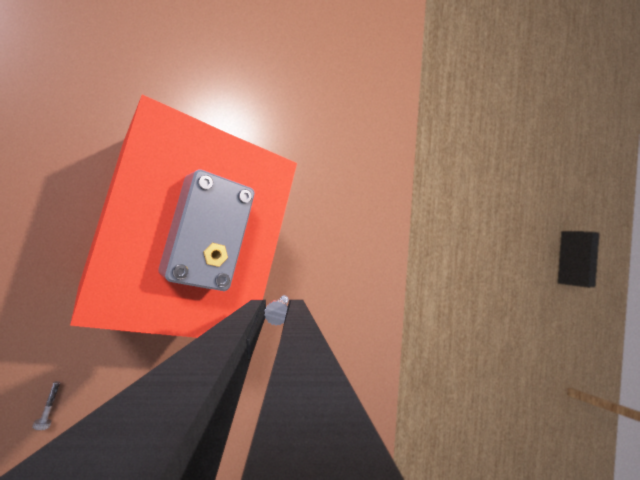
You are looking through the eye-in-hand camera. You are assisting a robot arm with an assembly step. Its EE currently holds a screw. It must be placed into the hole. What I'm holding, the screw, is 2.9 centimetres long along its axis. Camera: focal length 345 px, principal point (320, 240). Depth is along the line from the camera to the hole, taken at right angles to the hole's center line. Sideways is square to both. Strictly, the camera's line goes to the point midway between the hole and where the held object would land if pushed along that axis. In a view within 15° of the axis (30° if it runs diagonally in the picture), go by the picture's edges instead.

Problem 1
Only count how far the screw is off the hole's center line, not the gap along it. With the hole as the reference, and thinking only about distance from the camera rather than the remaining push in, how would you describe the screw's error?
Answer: Further from the camera than the target

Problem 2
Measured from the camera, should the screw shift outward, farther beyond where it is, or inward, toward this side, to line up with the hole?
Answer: Inward

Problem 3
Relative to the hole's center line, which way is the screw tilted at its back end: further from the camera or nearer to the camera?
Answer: Nearer

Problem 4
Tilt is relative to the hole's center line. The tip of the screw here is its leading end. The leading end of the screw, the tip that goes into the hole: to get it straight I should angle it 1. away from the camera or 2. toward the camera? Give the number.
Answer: 2

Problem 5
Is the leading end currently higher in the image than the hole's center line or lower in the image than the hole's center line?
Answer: Lower

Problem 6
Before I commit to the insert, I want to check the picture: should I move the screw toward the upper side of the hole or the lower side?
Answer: Move it toward the upper side in the picture.

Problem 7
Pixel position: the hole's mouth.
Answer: (216, 254)

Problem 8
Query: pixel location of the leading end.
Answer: (284, 299)

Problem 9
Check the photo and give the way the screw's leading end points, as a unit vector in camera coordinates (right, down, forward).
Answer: [0.00, -0.01, 1.00]

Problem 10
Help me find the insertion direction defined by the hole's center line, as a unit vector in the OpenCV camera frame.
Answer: [-0.55, -0.04, 0.83]

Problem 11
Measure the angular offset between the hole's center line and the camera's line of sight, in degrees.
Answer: 17.5

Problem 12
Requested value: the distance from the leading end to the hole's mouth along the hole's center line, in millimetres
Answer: 18

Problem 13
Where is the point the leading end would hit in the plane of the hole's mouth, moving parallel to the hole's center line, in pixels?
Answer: (268, 293)

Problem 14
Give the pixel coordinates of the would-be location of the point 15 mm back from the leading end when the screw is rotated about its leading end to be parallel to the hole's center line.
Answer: (300, 305)

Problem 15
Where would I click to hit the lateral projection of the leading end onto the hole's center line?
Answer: (229, 258)

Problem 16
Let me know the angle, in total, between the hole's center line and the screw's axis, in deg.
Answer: 33.5
